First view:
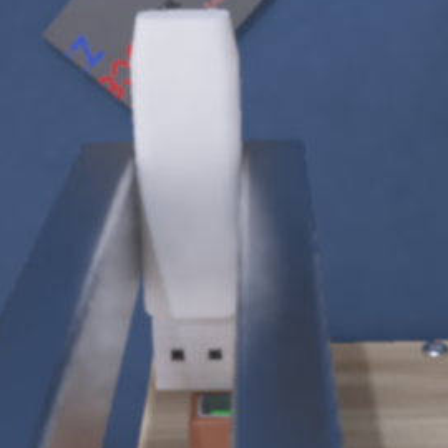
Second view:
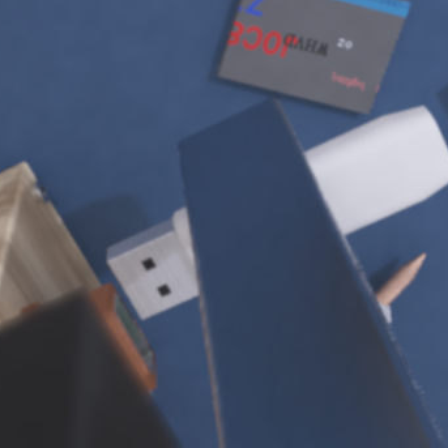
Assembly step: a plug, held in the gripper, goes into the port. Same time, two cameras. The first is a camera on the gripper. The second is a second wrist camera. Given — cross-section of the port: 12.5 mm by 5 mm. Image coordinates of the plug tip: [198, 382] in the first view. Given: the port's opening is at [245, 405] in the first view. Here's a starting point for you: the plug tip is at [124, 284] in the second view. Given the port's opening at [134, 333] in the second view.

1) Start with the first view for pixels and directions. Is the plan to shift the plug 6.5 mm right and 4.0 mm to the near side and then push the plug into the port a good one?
Yes. It's already straight, so go ahead.

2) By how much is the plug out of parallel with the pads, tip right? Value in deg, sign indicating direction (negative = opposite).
0.0

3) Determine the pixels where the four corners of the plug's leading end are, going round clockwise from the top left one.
[158, 375], [240, 373], [240, 389], [155, 391]

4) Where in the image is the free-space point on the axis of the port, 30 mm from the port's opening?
[239, 208]

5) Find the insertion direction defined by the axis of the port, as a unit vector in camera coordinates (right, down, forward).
[0.02, 0.94, 0.33]

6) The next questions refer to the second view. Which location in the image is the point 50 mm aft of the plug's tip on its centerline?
[417, 151]

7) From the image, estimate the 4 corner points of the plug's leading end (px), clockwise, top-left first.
[106, 247], [141, 304], [141, 321], [106, 262]

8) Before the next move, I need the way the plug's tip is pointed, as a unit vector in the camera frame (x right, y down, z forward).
[-0.89, 0.44, 0.15]

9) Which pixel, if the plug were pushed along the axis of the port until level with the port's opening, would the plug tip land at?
[114, 288]

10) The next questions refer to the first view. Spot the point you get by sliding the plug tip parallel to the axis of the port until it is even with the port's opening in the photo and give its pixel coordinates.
[199, 392]

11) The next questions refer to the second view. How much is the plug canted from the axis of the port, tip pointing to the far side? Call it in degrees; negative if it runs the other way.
0.0

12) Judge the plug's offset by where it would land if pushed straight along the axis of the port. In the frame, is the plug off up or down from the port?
up

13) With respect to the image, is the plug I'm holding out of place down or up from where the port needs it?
up
